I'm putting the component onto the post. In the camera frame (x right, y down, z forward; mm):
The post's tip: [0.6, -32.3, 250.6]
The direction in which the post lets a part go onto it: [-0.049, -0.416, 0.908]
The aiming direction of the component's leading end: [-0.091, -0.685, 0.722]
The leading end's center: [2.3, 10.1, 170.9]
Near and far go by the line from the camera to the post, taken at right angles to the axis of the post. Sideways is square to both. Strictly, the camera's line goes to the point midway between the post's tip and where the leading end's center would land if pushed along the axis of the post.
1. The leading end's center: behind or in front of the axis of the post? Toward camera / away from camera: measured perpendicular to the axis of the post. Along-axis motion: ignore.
Behind
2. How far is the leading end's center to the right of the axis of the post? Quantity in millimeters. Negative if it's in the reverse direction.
-3.4
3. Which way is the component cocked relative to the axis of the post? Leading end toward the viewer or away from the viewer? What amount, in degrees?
19° toward
